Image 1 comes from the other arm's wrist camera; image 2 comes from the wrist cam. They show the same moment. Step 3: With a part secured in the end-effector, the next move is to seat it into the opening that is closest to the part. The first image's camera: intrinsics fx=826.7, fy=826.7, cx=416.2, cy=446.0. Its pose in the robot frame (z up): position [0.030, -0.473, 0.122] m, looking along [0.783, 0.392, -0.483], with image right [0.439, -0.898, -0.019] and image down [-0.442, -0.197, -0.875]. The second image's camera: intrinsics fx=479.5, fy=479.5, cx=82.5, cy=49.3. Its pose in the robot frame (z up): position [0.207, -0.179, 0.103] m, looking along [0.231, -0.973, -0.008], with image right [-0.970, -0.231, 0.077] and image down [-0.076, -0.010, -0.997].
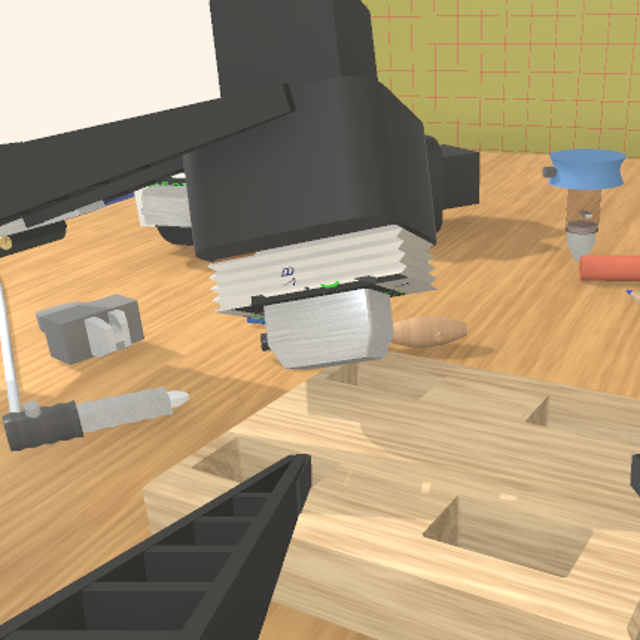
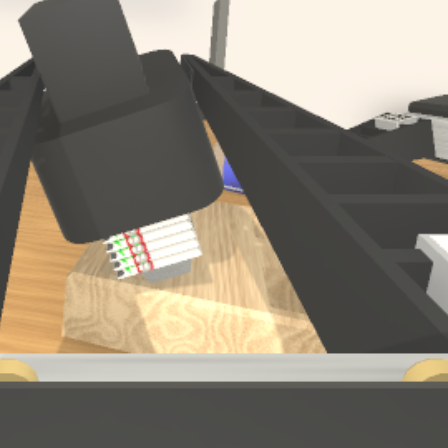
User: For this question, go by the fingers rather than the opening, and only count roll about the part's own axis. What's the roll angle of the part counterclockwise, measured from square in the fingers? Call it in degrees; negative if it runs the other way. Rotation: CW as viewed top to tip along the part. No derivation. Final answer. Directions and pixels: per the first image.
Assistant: -3
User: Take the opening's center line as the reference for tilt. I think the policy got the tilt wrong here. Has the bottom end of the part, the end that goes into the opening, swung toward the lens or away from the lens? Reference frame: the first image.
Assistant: toward
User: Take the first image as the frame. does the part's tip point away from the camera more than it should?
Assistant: no
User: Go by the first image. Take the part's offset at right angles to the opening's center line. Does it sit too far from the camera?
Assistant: No.
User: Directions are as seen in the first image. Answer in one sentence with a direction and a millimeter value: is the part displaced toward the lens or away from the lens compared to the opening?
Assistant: It is displaced 6.5 mm toward the lens.
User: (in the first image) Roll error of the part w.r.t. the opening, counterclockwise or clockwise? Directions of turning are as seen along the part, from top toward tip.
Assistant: Counterclockwise
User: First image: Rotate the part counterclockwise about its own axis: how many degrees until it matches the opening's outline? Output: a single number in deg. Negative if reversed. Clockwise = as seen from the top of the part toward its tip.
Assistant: -11
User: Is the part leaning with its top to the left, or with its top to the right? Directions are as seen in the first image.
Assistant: Top to the left
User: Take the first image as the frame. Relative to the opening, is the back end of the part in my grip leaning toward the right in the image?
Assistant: No
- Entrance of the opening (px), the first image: [386, 377]
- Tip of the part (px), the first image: [334, 363]
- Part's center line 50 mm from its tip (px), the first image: [313, 186]
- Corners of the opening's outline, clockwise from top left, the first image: [324, 378], [356, 357], [448, 375], [419, 399]
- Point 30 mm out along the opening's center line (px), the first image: [382, 278]
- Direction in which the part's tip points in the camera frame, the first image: [0.12, 0.99, 0.03]
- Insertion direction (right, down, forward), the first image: [0.02, 0.88, 0.48]
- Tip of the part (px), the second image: [166, 254]
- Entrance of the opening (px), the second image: [132, 258]
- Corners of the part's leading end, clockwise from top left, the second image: [144, 238], [179, 228], [191, 272], [150, 283]
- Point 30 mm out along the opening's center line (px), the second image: [138, 181]
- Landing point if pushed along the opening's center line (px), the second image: [164, 275]
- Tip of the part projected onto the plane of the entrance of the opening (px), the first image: [336, 388]
